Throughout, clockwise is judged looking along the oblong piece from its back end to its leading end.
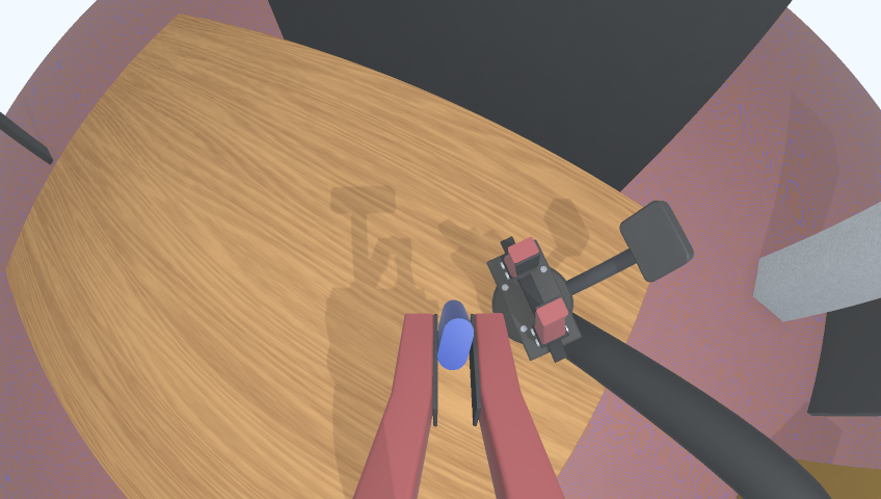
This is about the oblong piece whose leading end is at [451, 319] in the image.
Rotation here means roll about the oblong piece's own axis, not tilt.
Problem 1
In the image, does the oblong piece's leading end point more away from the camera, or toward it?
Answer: away

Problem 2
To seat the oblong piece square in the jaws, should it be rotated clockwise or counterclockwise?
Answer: counterclockwise
